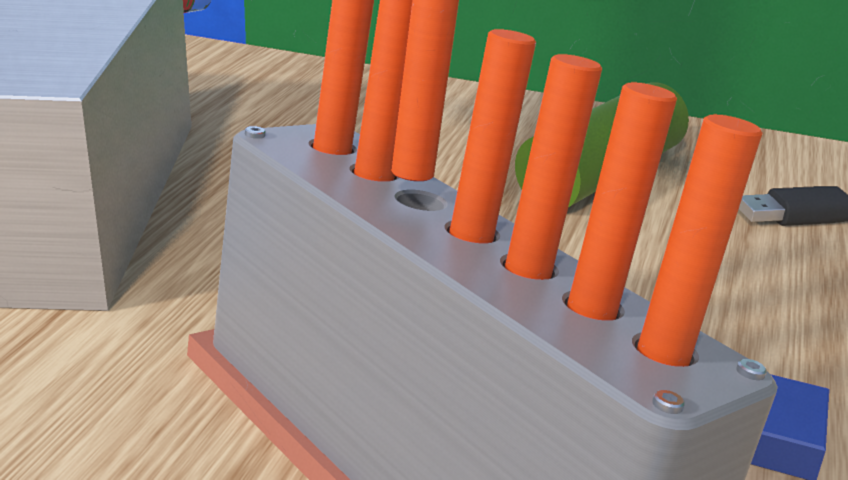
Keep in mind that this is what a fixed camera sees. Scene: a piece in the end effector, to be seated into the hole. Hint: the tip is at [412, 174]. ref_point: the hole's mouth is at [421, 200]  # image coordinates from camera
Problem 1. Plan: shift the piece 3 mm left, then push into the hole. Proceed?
No. That move goes the wrong way. Tilt the piece's back end 2.3° right, pivoting on its tip. Shift the piece 3 mm right. Then slide it straight in.
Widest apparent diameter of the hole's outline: 48 px
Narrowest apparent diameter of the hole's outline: 17 px
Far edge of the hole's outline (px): [422, 191]
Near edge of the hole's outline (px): [419, 208]
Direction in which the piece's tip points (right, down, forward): [-0.13, 0.91, 0.39]
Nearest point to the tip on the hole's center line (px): [425, 176]
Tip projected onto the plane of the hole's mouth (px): [408, 198]
